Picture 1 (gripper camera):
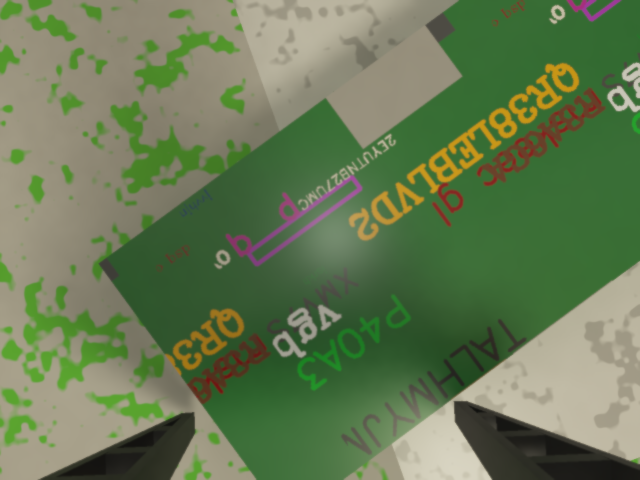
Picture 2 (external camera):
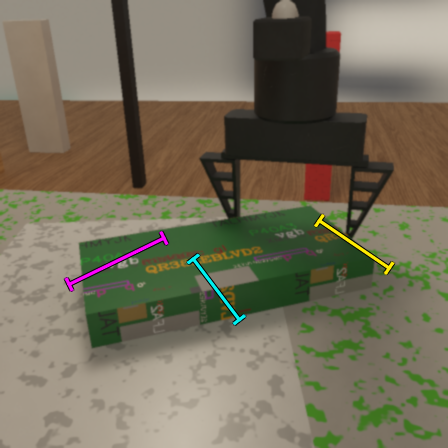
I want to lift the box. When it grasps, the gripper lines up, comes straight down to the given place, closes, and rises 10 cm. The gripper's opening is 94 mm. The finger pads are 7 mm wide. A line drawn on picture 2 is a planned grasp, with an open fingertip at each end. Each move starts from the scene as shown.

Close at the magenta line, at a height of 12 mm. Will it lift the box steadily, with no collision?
No

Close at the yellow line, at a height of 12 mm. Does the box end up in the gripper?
No.

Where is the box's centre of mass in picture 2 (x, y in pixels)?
(220, 264)
